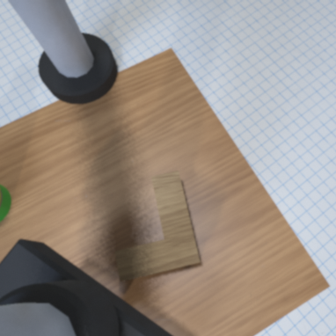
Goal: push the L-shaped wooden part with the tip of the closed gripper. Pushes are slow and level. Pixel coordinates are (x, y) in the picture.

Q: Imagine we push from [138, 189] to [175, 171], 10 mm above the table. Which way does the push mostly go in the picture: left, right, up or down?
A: right

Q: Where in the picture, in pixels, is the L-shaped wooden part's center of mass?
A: [165, 233]

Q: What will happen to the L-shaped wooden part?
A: It slides, and turns clockwise by about 20° (seen from above).
